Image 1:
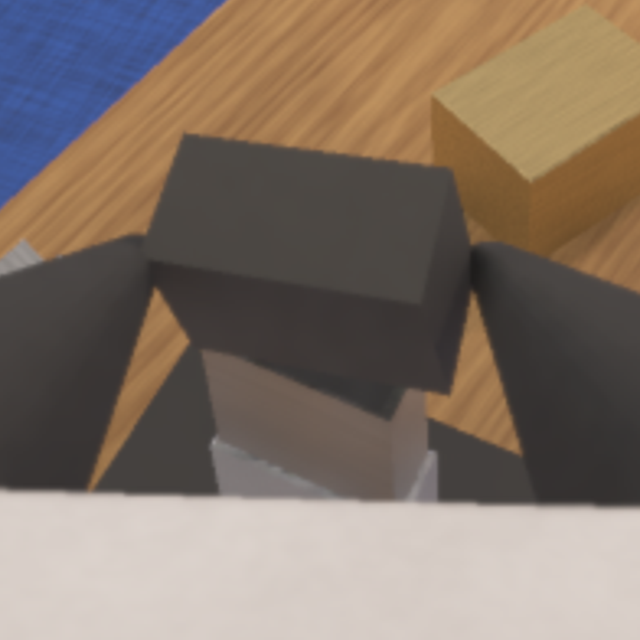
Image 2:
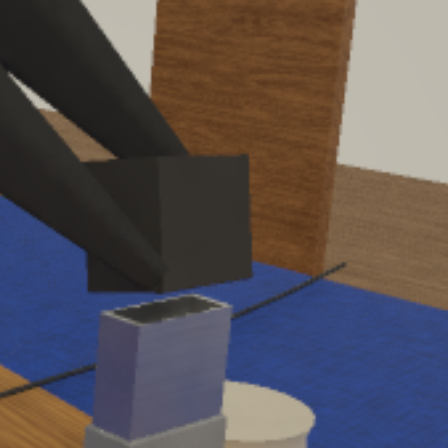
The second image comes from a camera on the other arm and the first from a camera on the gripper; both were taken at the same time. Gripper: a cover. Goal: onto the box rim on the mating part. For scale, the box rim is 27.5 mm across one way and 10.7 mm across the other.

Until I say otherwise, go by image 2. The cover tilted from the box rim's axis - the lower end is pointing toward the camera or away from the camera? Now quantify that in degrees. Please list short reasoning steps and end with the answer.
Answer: If it were straight, the cover would be seen about 75° from end-on
It's seen about 86° from end-on
Its back end leans 86 - 75 = 11° away from the camera, so its lower end points toward the camera
So: toward, 11°

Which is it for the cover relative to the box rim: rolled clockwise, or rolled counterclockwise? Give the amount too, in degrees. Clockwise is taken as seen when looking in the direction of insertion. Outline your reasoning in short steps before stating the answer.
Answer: Across its lower end, its midline runs from (136,285) to (210,285)
Matched to the box rim, that would run from (141,284) to (205,286)
So it's rolled about 10° counterclockwise
So: counterclockwise, 10°

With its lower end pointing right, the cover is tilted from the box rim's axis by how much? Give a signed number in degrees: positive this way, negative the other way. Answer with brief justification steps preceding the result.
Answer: Lower end at (172,285)
20 mm back along its center line: (168,183)
If it were straight, that would be at (181,185)
The difference has a component of 13.3 px left
At about 5.19 px/mm, that's 13.3 / 5.19 = 2.6 mm
Its back end leans asin(2.6 / 20) = 7° that way, so its lower end points right
So: 7

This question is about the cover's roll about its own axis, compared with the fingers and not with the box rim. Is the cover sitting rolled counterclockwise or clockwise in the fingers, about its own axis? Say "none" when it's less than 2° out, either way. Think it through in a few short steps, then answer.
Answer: Across its lower end, its midline runs from (136,285) to (210,285)
Square in the fingers, that would run from (131,286) to (214,284)
So it's rolled about 14° clockwise
So: clockwise

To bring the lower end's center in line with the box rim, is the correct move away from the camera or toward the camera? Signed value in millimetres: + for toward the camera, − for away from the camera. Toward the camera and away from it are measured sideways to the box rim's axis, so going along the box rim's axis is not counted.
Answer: -3.7

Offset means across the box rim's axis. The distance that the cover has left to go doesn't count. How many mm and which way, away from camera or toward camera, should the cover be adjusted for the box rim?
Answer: 3.7 mm away from the camera.
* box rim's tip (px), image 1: (311,347)
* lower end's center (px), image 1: (335,309)
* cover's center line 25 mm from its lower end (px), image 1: (294,213)
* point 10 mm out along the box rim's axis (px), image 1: (306,301)
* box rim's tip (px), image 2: (167,309)
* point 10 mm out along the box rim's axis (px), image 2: (171,260)
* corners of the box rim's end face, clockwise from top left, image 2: (100,312), (193,293), (232,305), (139,326)
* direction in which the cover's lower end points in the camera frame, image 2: [0.05, 0.99, 0.10]
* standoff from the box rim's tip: 5.9 mm
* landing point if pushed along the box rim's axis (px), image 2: (170,314)
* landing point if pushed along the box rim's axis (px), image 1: (337,336)

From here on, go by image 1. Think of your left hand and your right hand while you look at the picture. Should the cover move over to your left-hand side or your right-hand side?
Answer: It should move over to the left-hand side.

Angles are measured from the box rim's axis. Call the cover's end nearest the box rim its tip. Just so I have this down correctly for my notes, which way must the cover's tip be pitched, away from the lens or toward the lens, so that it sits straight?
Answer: Toward

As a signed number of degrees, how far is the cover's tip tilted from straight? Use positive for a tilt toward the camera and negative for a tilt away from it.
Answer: -9°
